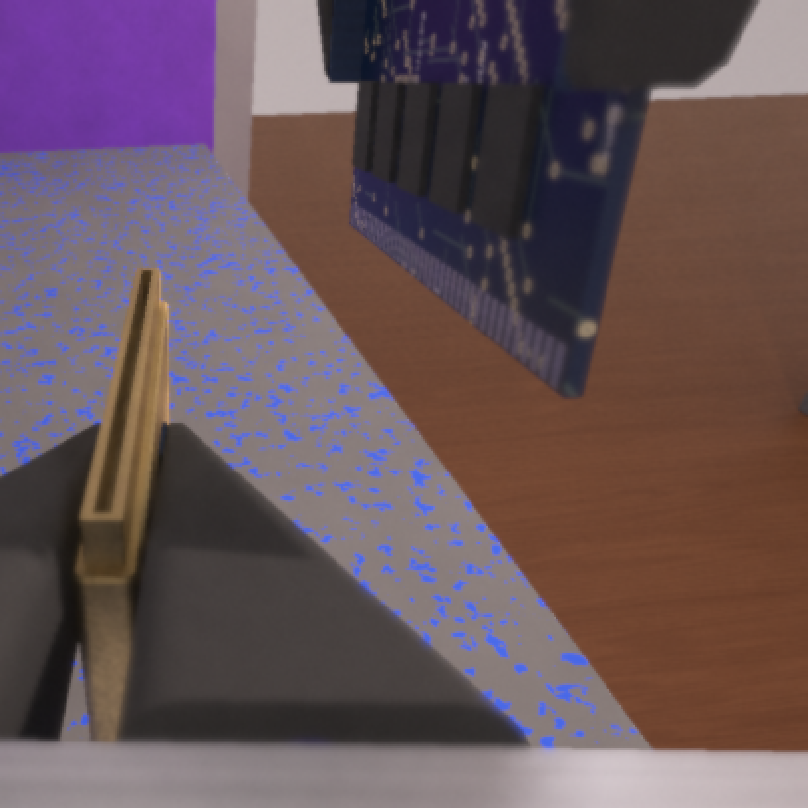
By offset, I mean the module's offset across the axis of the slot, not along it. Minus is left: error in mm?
39.3 mm
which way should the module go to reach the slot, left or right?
left
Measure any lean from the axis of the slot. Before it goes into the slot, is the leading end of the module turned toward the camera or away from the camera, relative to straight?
toward
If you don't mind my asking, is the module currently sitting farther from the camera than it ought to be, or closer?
closer
